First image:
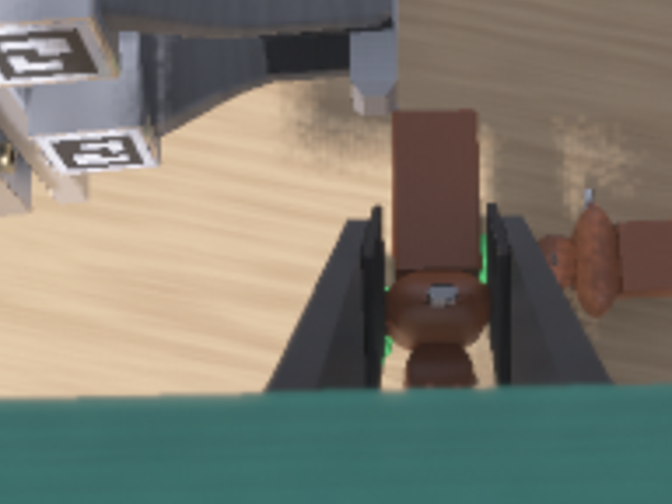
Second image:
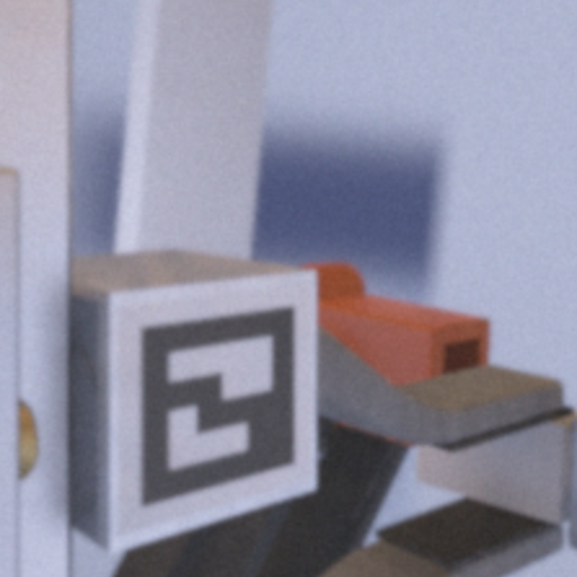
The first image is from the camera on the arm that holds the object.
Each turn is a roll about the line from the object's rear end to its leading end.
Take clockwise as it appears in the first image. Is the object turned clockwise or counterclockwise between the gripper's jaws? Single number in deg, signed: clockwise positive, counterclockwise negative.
3

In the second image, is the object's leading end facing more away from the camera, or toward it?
toward

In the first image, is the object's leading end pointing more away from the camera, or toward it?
away
